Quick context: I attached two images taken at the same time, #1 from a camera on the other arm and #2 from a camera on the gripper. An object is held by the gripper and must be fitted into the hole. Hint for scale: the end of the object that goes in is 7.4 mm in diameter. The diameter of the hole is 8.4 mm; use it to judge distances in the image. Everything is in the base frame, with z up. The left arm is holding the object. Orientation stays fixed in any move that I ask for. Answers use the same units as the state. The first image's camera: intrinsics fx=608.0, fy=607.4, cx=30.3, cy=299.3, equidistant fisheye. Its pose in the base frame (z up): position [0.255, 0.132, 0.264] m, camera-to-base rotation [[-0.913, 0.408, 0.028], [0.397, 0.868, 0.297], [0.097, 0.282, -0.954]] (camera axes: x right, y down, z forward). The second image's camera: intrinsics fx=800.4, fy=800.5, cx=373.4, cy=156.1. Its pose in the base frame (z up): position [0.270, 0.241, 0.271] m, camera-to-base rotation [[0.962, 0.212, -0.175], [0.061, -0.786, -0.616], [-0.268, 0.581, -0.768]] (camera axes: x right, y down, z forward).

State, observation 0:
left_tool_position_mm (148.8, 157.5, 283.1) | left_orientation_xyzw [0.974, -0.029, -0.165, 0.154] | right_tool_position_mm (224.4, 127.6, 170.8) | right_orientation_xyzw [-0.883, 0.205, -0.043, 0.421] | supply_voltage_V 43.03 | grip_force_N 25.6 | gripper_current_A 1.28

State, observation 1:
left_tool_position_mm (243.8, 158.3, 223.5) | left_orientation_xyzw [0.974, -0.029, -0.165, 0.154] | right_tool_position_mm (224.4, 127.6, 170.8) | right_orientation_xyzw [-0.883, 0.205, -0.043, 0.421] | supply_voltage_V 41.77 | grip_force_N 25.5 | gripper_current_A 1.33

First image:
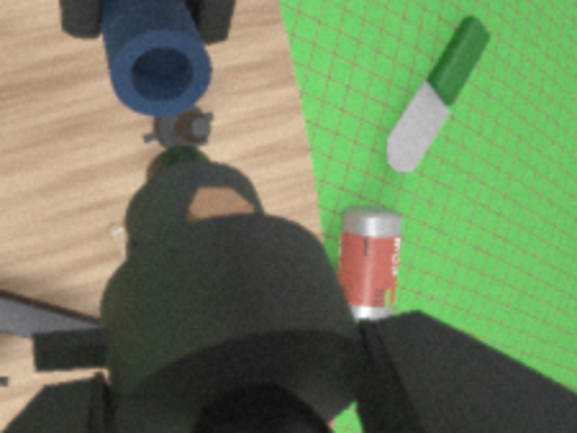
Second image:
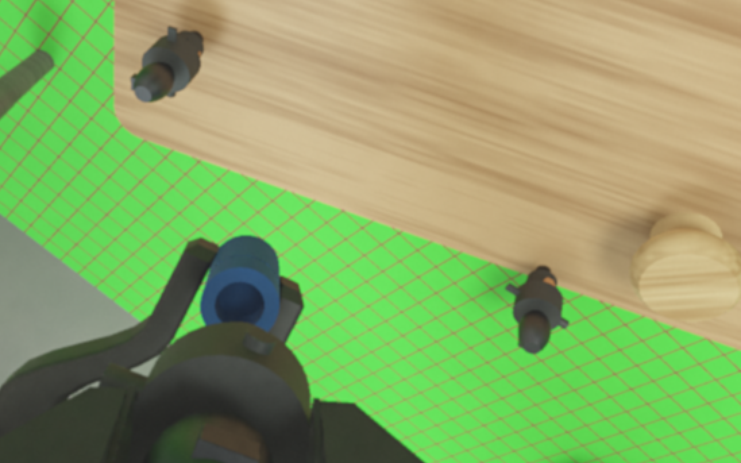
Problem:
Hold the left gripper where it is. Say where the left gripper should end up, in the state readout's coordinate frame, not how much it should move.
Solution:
(243.8, 158.3, 223.5)

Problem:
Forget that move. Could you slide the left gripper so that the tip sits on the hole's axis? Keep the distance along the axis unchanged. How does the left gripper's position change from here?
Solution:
(-1.2, 0.3, 0.2)
